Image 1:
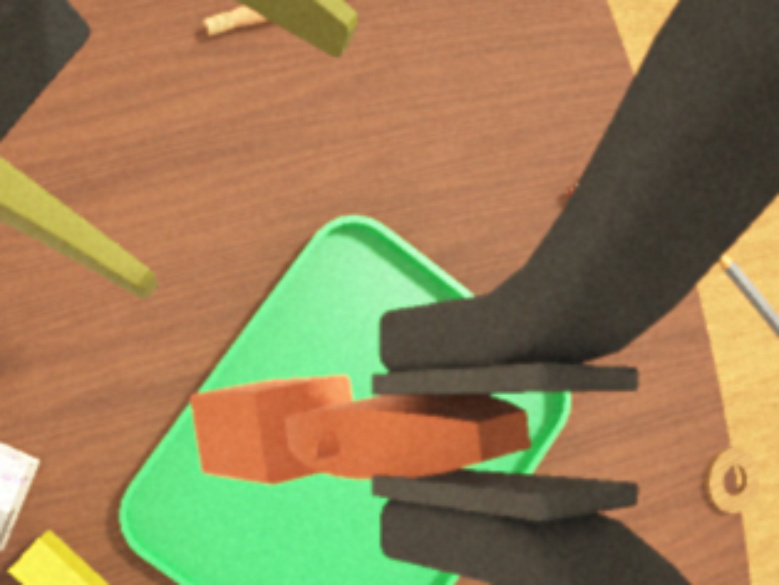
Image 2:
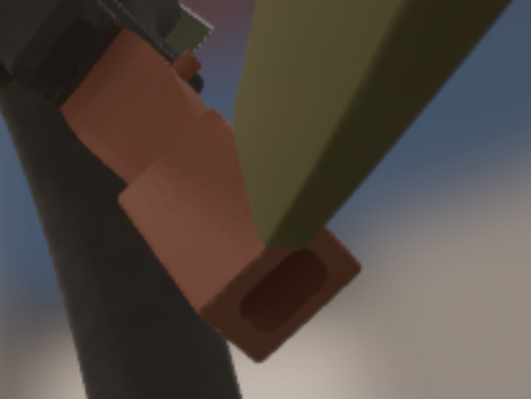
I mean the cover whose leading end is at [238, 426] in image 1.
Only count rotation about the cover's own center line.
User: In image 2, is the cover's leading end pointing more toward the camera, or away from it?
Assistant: toward
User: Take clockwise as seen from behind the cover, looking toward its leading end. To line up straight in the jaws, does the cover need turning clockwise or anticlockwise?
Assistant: clockwise
